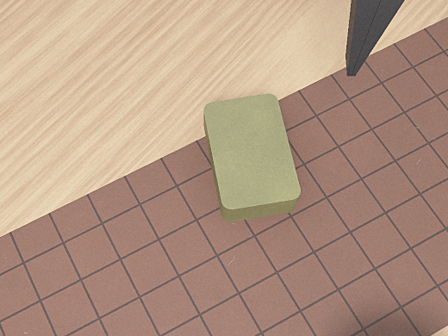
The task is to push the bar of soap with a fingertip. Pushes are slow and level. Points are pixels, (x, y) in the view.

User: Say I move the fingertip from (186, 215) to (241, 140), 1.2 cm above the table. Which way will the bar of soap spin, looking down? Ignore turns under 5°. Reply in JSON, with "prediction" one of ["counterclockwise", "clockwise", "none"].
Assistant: {"prediction": "clockwise"}

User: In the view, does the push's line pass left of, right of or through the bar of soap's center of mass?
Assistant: Left of it

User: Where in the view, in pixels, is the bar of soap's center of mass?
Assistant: (249, 156)

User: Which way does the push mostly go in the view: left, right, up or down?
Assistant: up
